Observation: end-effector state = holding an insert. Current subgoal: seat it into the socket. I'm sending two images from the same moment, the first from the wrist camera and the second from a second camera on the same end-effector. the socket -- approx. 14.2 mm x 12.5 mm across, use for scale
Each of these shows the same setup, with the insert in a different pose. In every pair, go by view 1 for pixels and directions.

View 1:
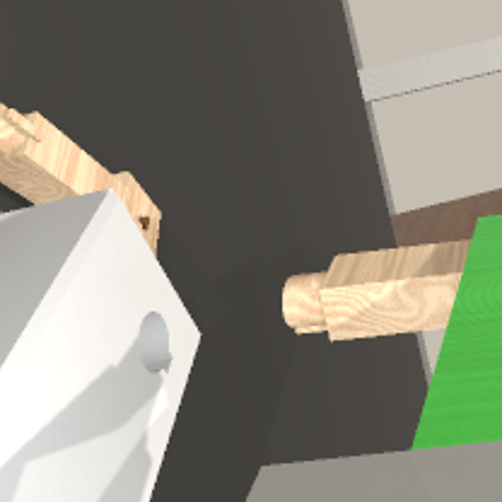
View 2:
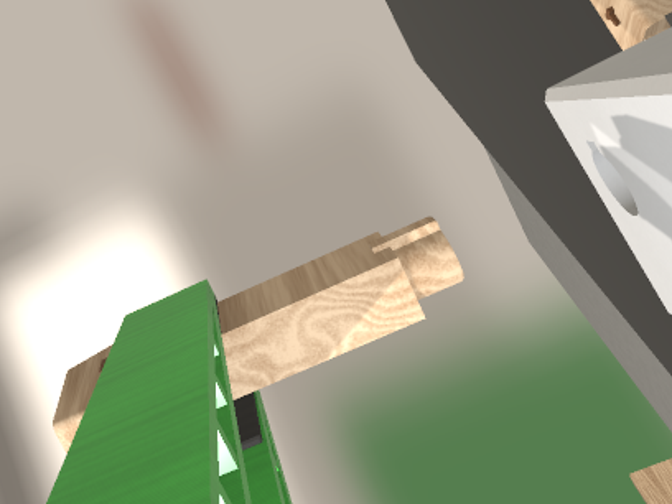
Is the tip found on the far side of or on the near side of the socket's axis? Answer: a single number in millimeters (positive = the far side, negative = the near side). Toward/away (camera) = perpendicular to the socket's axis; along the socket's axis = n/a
2.0

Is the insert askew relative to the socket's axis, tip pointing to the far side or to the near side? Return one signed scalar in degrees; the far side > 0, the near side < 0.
3

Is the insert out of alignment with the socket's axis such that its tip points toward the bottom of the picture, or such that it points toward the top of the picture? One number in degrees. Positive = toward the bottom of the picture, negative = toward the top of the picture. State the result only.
-7
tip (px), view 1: [291, 301]
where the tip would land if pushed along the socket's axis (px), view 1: [159, 334]

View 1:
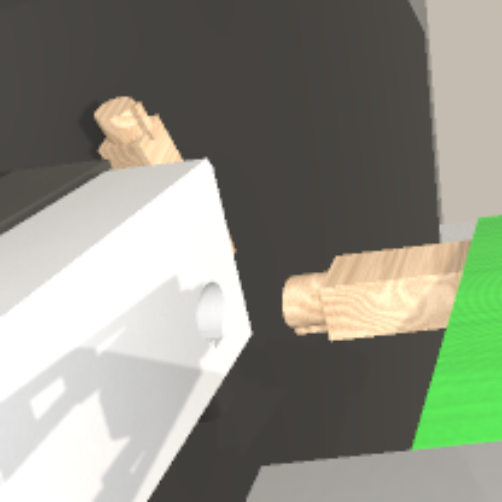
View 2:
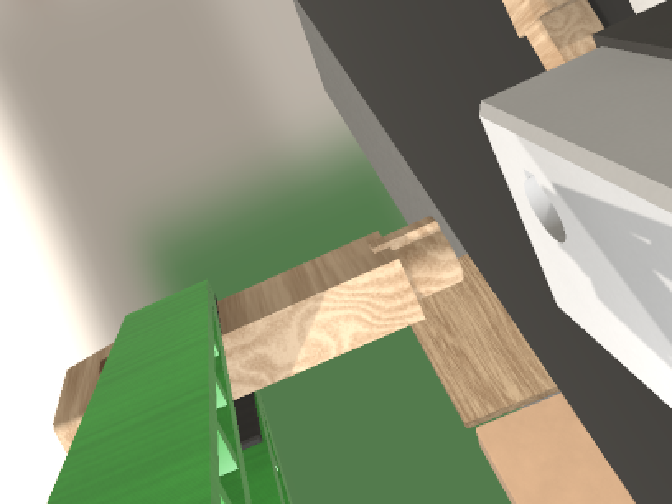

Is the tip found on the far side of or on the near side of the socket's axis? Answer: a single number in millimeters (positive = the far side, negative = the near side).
0.0

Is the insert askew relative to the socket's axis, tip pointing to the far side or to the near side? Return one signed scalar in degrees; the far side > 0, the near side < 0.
0

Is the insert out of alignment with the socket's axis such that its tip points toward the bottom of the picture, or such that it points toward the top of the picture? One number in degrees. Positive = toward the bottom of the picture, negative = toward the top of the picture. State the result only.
0
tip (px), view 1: [291, 301]
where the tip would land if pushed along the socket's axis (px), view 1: [211, 311]

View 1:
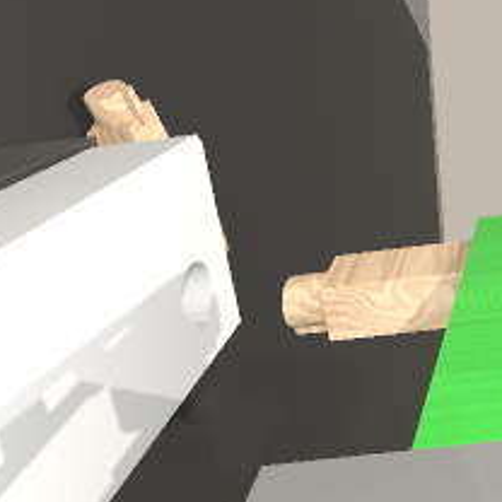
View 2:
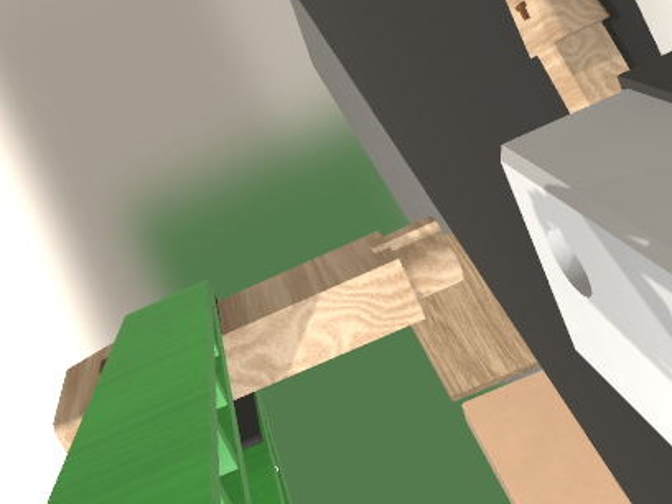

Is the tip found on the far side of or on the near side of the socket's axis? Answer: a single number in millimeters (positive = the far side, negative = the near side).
8.8

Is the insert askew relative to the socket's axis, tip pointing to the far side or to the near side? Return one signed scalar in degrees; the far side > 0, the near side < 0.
0

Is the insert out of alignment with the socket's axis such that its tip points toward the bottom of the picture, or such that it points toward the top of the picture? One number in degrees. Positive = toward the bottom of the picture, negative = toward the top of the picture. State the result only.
0
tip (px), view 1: [291, 301]
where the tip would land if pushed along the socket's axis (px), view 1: [217, 310]

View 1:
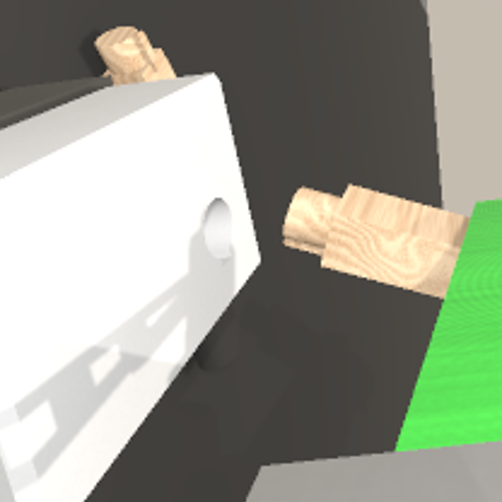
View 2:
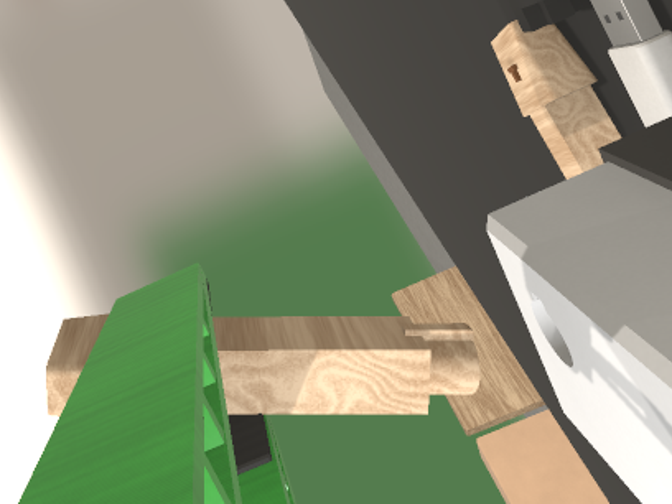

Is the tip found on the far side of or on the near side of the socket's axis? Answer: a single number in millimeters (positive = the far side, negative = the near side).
1.7

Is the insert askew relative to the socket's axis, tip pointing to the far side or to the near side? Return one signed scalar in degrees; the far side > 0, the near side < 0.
-11

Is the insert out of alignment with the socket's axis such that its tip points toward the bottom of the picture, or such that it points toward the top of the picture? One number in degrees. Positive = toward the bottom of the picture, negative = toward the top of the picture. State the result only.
-22
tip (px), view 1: [292, 211]
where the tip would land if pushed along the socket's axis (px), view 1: [222, 220]
